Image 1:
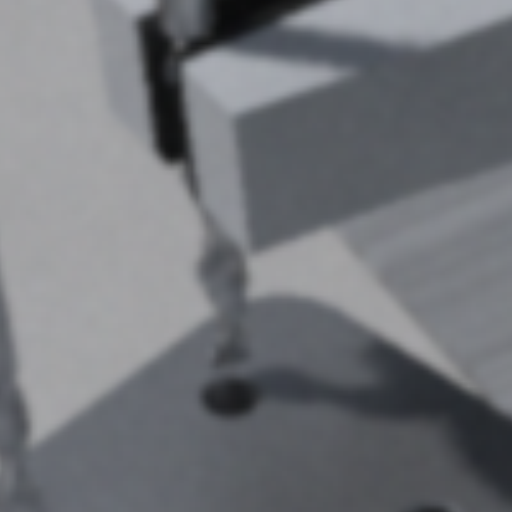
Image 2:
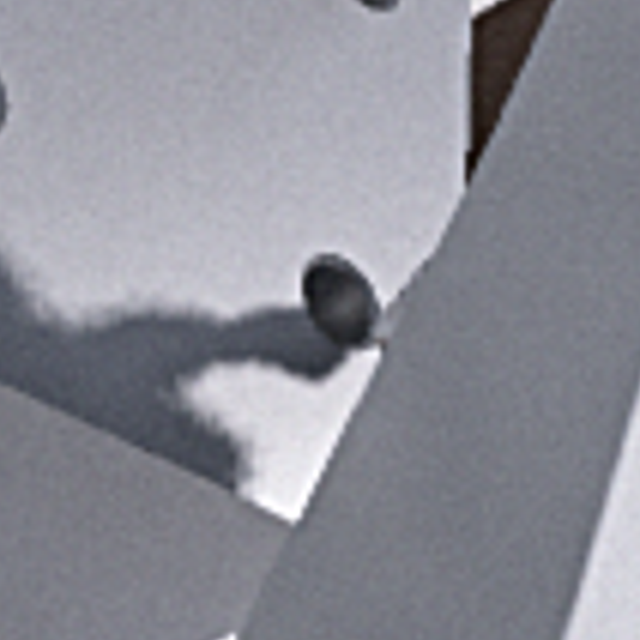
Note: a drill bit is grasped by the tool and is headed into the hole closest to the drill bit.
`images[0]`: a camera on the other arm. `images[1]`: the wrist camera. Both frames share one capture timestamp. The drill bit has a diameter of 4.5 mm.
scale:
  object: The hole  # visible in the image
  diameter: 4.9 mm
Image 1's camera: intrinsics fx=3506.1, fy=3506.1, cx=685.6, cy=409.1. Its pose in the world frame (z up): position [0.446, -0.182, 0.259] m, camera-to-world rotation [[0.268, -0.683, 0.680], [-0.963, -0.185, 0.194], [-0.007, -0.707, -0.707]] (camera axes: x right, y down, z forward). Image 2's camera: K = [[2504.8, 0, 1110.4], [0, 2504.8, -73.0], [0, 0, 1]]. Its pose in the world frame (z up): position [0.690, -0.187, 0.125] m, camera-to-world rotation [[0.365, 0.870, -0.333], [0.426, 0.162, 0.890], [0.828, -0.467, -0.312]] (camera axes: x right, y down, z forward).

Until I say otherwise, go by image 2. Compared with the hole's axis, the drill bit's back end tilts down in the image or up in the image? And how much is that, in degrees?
0 degrees
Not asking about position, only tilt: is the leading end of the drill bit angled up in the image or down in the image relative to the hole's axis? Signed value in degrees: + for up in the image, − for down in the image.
0
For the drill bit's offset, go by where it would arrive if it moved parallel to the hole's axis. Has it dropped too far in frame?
Yes
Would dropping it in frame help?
No
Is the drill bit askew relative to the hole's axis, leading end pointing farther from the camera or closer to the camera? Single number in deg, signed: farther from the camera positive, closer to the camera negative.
0
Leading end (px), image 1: [232, 357]
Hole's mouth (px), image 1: [232, 394]
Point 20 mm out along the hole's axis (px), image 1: [209, 227]
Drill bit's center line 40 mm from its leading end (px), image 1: [184, 3]
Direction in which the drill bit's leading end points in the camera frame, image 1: [0.01, 0.71, 0.71]
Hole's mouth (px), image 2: [342, 302]
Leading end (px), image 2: [393, 325]
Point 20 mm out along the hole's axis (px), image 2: [630, 137]
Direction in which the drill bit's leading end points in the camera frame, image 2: [-0.83, 0.47, 0.31]
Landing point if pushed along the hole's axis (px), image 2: [362, 343]
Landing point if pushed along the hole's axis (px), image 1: [235, 375]
